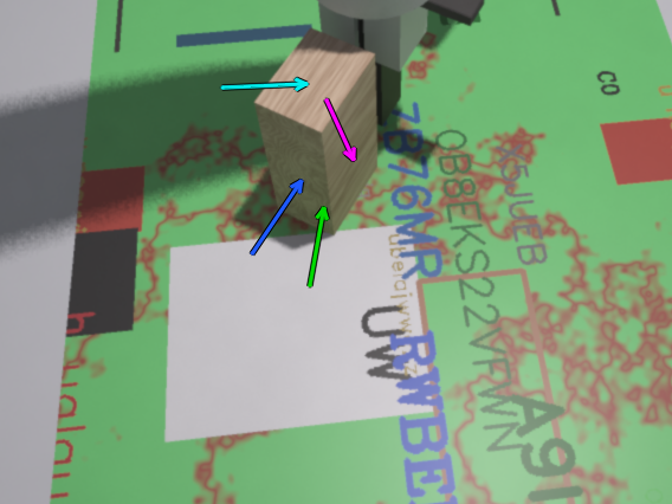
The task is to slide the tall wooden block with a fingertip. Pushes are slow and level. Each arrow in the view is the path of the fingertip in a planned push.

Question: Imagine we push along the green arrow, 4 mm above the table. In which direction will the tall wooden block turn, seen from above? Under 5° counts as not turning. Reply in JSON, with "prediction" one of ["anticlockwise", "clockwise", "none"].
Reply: {"prediction": "none"}
